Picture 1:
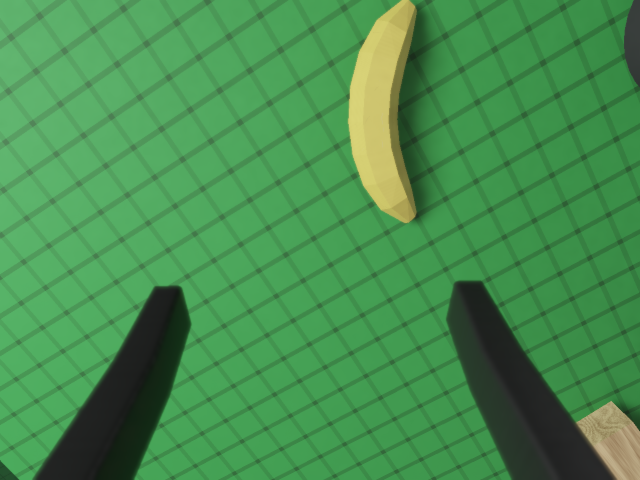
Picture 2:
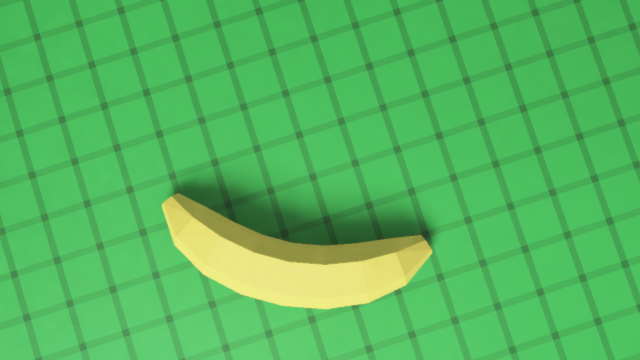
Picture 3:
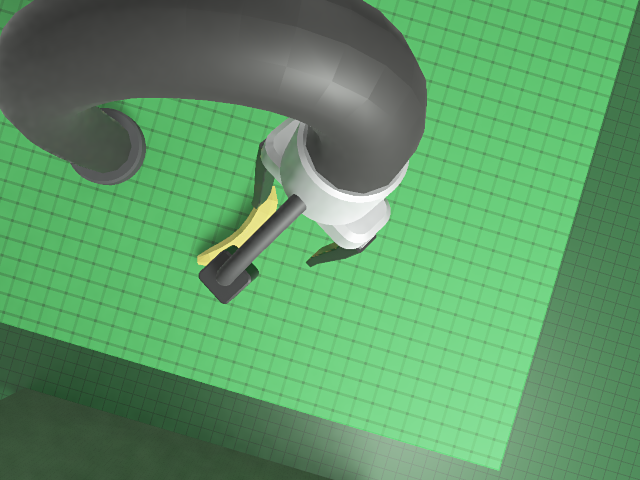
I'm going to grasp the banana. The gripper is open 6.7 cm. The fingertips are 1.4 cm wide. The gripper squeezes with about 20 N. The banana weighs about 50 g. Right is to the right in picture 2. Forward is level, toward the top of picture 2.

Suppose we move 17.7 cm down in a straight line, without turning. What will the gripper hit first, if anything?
The banana
